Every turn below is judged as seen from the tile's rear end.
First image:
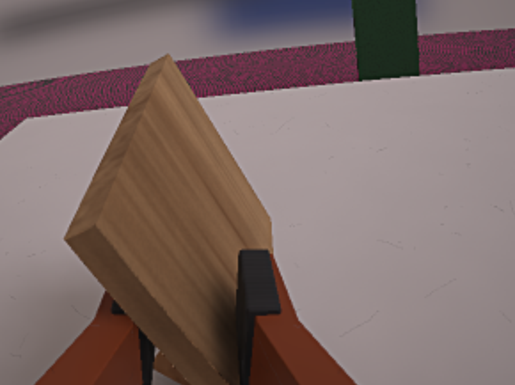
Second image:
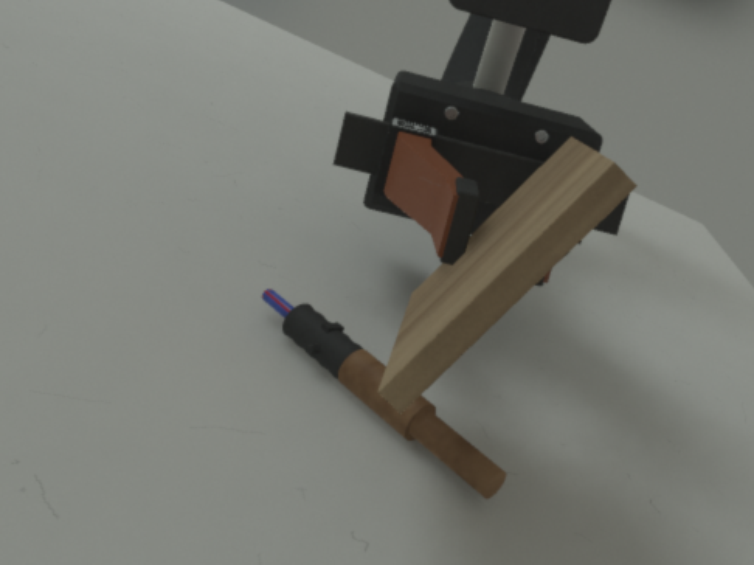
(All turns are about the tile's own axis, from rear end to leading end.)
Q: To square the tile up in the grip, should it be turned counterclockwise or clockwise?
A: Clockwise

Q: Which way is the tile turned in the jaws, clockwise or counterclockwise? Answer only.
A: Counterclockwise
